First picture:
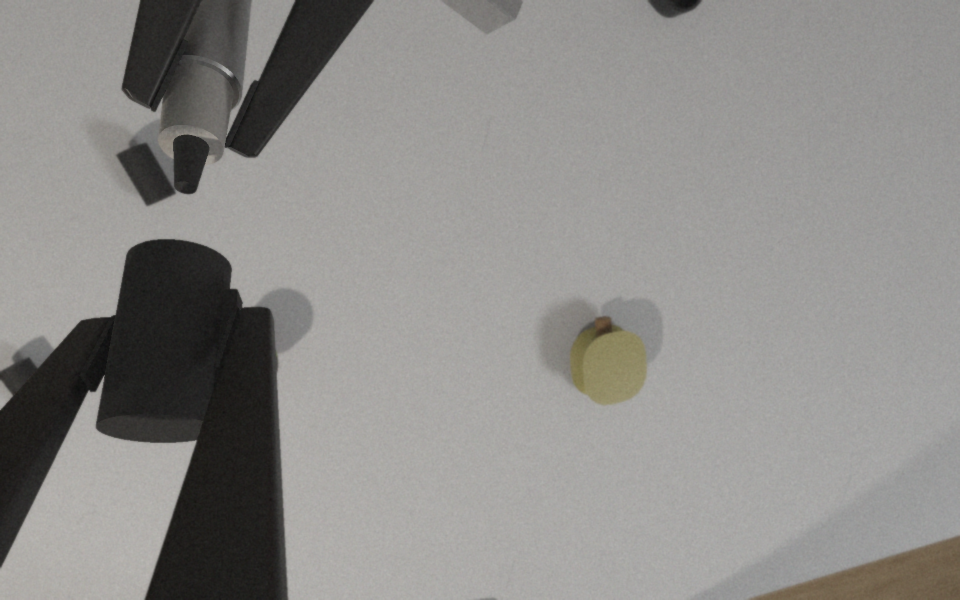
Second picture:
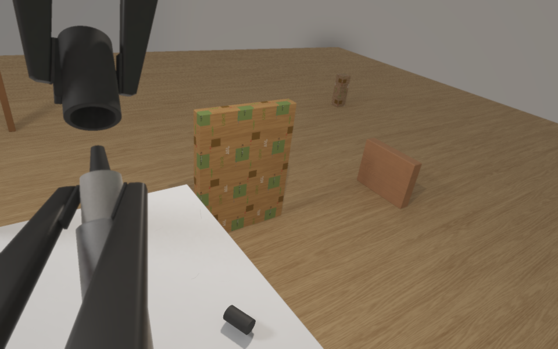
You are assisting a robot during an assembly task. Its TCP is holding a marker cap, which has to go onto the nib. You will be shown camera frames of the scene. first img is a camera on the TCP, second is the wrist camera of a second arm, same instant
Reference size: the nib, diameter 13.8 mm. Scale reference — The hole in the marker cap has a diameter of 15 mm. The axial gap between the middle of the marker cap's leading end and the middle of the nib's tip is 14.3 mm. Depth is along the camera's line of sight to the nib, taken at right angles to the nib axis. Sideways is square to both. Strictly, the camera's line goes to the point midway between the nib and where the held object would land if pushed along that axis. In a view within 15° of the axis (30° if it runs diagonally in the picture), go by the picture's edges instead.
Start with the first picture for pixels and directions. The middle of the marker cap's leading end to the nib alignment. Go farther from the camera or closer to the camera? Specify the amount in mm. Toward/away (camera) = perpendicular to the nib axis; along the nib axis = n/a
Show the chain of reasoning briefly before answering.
The first picture: leading end at (180, 263), nib at (185, 187)
The second picture: leading end at (93, 118), nib at (97, 147)
Let g be the gap along the axis, d the offset away from the first picture's camera, and s the offset to the right in the first picture
s ≈ 1.0 mm
In the first picture it looks 14.6 mm out along the axis: 0.81 g + 0.59 d = 14.6
In the second picture it looks 10.6 mm out along the axis: 0.9 g - 0.43 d - 0.07 s = 10.6
Solving: g = 14.3 mm, d = 5.1 mm
So: Closer, 5.1 mm

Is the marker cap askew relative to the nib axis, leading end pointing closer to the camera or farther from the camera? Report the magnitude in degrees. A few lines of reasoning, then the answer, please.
Leading end at (180, 263)
30 mm back along its center line: (160, 412)
If it were straight, that would be at (160, 410)
The difference has a component of 1.7 px farther from the camera
At about 1.82 px/mm, that's 1.7 / 1.82 = 0.9 mm
Its rear end leans asin(0.9 / 30) = 2° that way, so its leading end points closer to the camera
So: Closer, 2 deg

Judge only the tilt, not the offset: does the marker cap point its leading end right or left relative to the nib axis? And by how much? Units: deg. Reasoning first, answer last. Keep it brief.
Leading end at (180, 263)
30 mm back along its center line: (160, 412)
If it were straight, that would be at (160, 410)
The difference has a component of 0.1 px left
At about 6.35 px/mm, that's 0.1 / 6.35 = 0.0 mm
Its rear end leans asin(0.0 / 30) = 0° that way
So: 0 deg

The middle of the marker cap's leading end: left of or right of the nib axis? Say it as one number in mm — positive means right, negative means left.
1.0
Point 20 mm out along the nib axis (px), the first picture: (173, 275)
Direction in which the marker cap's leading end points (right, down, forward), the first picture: [-0.08, -0.90, 0.42]
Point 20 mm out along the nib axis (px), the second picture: (91, 96)
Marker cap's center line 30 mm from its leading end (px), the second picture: (86, 50)
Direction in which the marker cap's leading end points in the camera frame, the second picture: [0.25, 0.92, -0.31]
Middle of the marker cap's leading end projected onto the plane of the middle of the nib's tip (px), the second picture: (97, 154)
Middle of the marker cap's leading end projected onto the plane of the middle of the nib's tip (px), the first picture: (188, 203)
